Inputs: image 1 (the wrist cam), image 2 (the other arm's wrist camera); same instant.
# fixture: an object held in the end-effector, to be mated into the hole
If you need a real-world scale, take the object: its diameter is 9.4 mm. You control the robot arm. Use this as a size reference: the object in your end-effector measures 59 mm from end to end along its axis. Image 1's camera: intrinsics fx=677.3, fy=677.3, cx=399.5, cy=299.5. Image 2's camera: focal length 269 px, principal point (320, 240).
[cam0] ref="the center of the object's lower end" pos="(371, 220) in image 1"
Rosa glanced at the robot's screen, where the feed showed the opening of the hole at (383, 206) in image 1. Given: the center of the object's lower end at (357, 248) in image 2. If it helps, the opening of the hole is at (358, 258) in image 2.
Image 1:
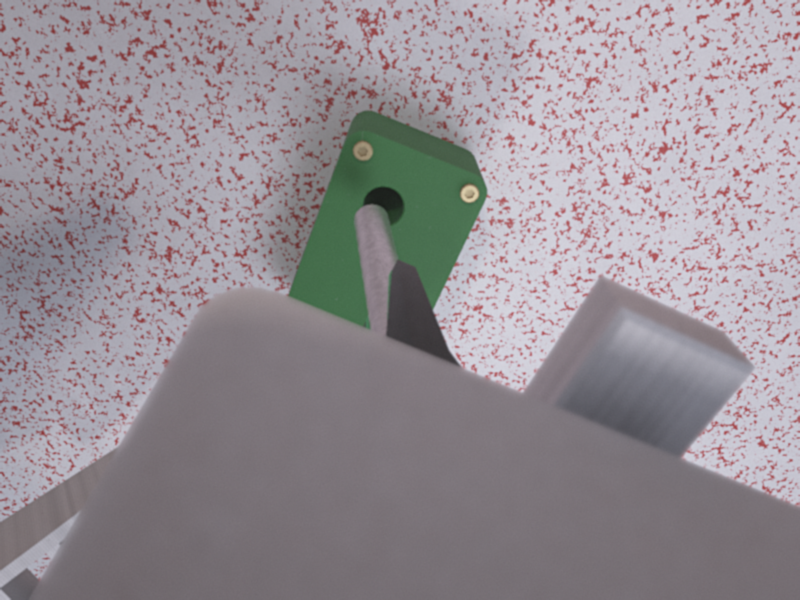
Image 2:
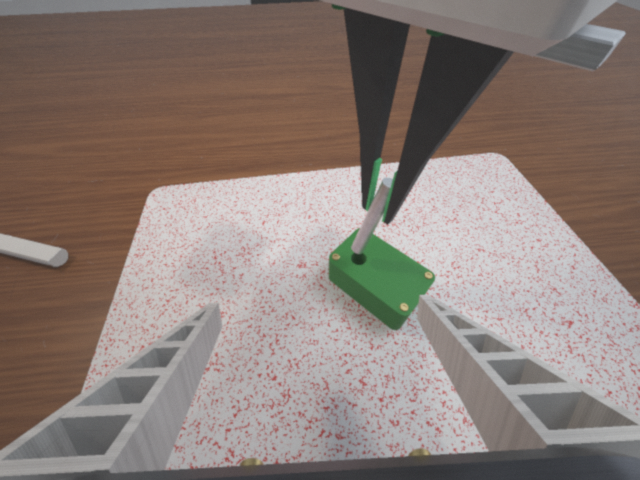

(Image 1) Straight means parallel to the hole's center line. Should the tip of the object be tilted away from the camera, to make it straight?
Yes
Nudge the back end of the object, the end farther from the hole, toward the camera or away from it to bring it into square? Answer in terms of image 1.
Toward the camera
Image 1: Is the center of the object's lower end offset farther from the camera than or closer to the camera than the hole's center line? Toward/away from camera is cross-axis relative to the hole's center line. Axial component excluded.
Closer
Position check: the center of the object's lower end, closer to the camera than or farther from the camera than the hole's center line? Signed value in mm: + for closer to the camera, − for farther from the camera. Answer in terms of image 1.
1.3
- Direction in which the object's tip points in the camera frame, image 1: [-0.13, -0.59, 0.80]
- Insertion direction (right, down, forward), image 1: [0.00, -0.44, 0.90]
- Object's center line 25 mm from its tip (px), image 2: (369, 225)
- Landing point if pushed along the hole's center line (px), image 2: (355, 260)
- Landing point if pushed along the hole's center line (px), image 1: (373, 201)
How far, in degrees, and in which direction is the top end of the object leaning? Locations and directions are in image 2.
11° to the right
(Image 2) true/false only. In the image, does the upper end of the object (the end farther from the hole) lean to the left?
false
